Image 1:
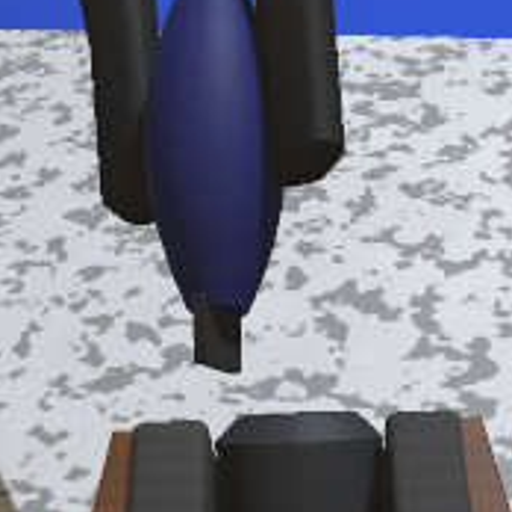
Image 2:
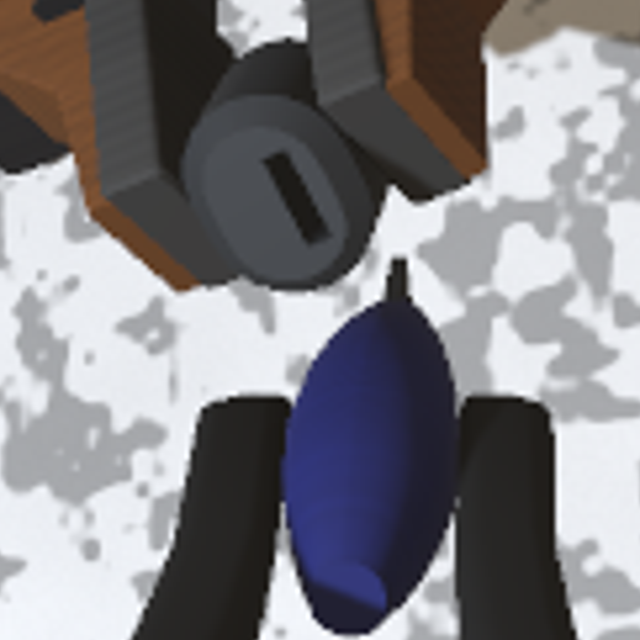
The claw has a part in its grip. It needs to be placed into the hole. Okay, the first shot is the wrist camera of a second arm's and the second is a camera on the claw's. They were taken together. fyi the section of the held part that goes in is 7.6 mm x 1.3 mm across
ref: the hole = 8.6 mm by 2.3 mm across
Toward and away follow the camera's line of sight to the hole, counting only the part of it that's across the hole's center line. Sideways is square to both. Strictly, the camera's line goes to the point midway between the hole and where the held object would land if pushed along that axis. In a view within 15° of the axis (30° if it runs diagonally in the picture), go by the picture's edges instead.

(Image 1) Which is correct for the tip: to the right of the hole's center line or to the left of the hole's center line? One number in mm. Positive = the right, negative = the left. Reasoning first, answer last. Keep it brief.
Tip at (218, 368), hole at (275, 414)
Gap along the axis ≈ 4.5 mm
Pushed straight in, it lands at (220, 414)
Its miss has a component of 54.1 px to the left
Scale that way ≈ 10.64 px/mm
Offset = 54.1 / 10.64 = 5.1 mm
Answer: -5.1
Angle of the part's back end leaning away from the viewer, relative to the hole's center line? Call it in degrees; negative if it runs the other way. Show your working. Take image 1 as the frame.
If it were straight, the part would be seen about 92° from end-on
It's seen about 99° from end-on
Its back end leans 99 - 92 = 7° away from the viewer, so its tip points toward the viewer
Answer: 7
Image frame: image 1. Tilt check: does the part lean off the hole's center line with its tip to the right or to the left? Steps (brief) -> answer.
Tip at (218, 368)
30 mm back along its center line: (216, 66)
If it were straight, that would be at (201, 48)
The difference has a component of 12.7 px to the right
At about 10.33 px/mm, that's 12.7 / 10.33 = 1.2 mm
Its back end leans asin(1.2 / 30) = 2° that way, so its tip points to the left
Answer: Left
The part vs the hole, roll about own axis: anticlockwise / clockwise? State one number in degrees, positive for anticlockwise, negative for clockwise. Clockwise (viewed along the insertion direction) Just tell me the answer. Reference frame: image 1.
-22
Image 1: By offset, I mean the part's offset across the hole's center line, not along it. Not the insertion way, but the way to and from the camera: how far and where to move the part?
10.1 mm closer to the camera
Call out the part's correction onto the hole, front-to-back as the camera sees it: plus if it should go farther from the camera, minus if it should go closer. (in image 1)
-10.1 mm
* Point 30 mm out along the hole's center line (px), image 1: (259, 59)
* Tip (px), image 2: (403, 294)
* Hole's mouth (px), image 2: (297, 198)
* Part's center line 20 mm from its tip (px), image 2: (376, 440)
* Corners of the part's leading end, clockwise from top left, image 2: (391, 255), (406, 255), (415, 332), (400, 333)
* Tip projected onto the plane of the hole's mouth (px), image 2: (410, 271)
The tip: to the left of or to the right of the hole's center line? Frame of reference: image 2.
Right
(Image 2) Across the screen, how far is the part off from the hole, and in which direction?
11.0 mm to the right
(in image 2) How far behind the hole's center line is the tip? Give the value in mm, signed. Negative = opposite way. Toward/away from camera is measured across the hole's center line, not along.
2.6
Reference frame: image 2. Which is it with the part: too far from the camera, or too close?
Too far from the camera, 2.6 mm.
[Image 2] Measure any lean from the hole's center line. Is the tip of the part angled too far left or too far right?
Too far left
